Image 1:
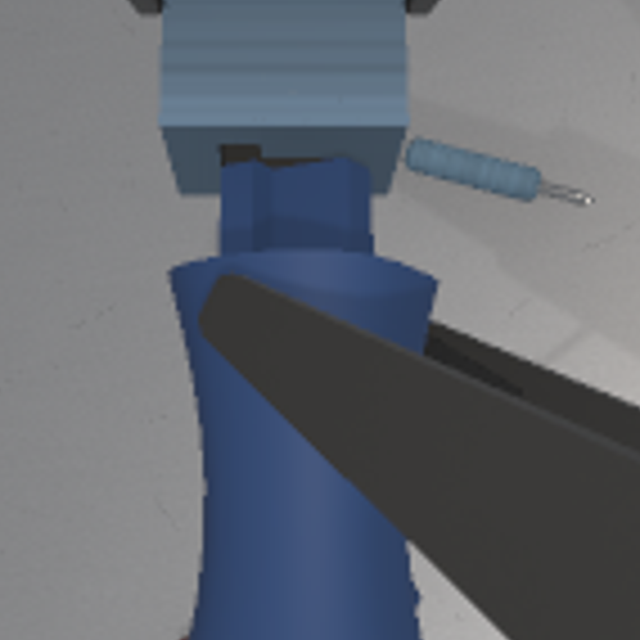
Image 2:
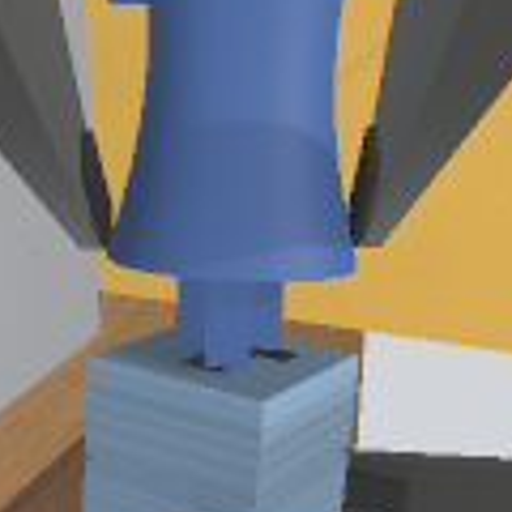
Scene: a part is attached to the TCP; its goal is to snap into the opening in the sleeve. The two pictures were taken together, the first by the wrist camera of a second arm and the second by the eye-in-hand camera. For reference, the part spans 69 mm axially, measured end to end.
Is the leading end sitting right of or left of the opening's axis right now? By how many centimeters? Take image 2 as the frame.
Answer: Left, 0.01 cm
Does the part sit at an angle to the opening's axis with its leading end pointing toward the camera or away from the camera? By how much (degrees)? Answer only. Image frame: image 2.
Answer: Toward, 0.9 degrees
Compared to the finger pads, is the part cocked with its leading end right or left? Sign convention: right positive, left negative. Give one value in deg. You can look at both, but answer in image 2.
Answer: -3.5
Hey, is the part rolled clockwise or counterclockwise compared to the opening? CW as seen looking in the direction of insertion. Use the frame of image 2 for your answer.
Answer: Counterclockwise
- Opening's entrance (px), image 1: (283, 165)
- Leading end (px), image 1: (305, 171)
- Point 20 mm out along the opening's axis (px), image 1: (283, 320)
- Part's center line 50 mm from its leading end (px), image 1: (307, 590)
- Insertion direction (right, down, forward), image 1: [0.00, -0.96, 0.28]
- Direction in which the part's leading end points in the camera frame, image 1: [0.00, -0.97, 0.26]
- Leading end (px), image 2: (227, 352)
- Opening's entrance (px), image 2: (227, 355)
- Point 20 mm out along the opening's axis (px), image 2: (237, 218)
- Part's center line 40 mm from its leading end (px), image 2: (241, 59)
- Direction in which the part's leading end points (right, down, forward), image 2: [-0.05, 0.94, 0.35]
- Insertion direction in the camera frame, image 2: [-0.08, 0.93, 0.36]
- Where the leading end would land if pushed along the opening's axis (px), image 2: (226, 361)
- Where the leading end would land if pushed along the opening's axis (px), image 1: (305, 161)
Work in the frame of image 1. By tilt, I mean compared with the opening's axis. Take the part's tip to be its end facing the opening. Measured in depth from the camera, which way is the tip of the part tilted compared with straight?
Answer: Toward the camera
